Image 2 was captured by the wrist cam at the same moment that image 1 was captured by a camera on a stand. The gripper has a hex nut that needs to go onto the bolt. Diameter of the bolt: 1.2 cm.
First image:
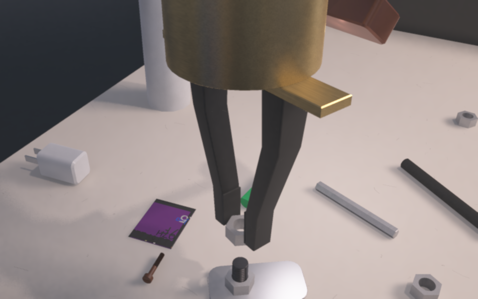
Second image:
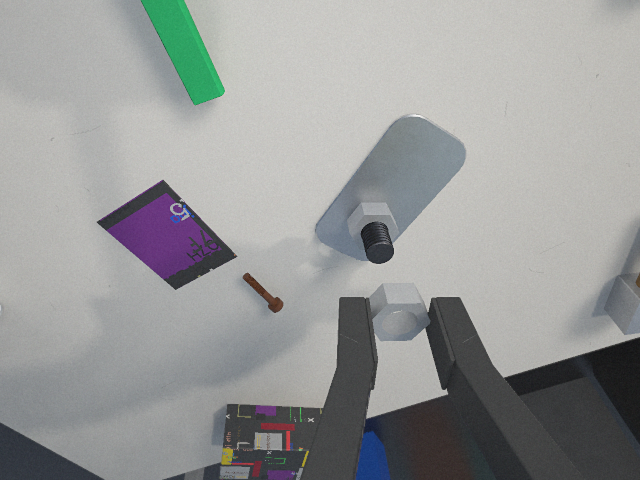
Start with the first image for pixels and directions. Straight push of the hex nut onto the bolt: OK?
Yes. It's lined up and straight, so guide it straight on.
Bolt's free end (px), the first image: (240, 262)
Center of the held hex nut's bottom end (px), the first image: (241, 235)
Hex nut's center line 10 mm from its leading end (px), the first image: (241, 225)
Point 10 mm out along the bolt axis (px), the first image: (240, 252)
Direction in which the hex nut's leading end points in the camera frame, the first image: [-0.02, 0.81, 0.58]
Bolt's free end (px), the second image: (380, 253)
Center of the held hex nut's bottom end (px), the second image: (393, 301)
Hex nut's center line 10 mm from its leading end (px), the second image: (399, 322)
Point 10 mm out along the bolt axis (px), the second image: (385, 270)
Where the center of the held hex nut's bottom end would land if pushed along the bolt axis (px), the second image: (380, 253)
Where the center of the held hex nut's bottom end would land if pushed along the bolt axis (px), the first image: (240, 262)
